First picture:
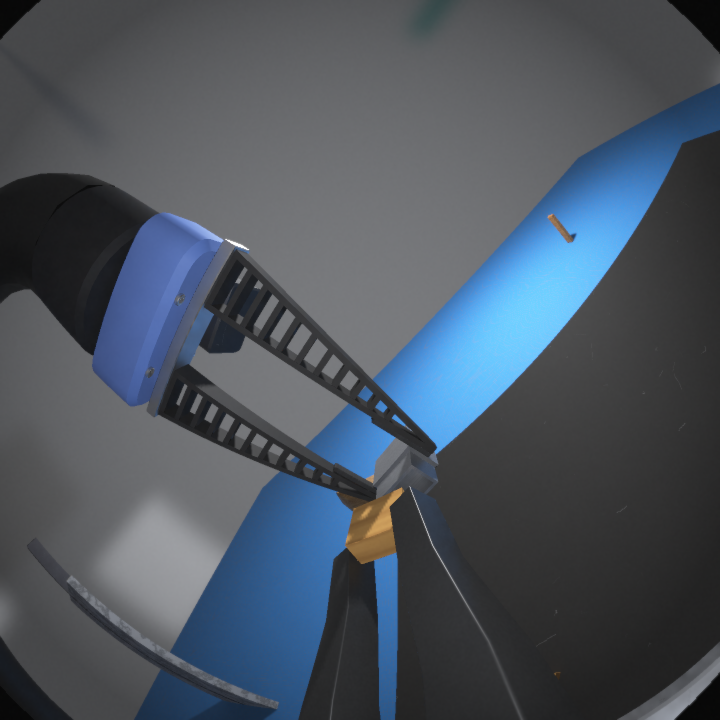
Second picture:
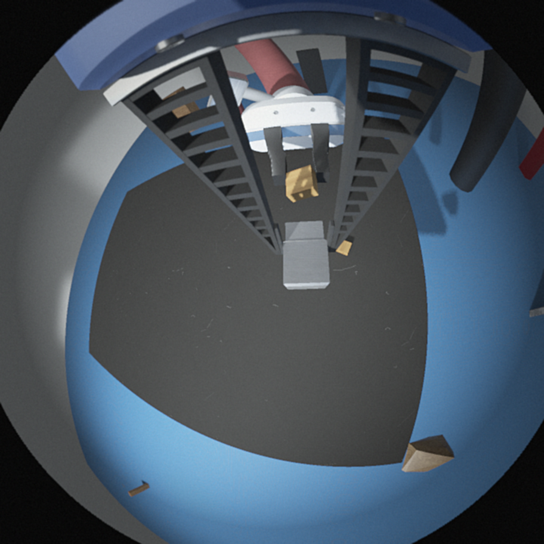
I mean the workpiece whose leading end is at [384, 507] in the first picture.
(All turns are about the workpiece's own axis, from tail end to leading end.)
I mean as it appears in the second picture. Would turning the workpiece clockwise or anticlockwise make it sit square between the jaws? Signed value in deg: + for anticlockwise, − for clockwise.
-23
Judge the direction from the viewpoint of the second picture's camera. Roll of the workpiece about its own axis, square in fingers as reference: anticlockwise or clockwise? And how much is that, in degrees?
Anticlockwise, 23°
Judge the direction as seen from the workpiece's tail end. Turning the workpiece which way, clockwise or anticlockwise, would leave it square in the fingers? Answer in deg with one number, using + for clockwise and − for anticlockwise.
-23
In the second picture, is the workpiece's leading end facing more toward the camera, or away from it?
Toward
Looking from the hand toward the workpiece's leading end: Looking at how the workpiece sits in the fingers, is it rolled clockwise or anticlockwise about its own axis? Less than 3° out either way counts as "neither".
Clockwise
